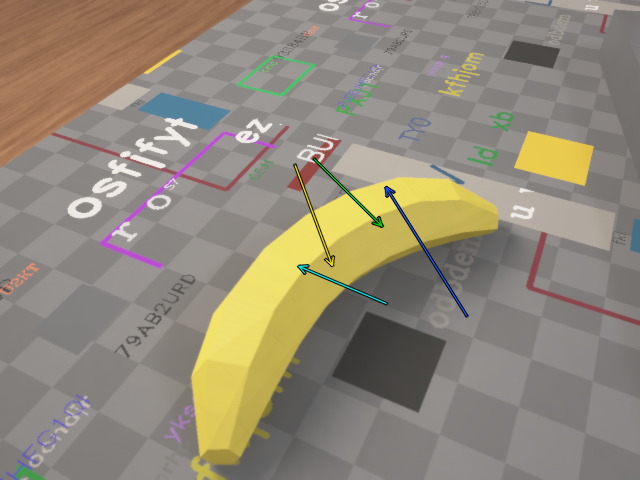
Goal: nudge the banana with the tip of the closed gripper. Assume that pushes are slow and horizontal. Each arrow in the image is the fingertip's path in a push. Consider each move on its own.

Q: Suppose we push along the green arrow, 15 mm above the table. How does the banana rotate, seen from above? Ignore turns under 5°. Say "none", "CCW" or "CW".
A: CW

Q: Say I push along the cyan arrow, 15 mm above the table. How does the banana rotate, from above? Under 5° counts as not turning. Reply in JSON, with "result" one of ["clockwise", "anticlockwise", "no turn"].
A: {"result": "clockwise"}

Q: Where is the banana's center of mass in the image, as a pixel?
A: (336, 266)
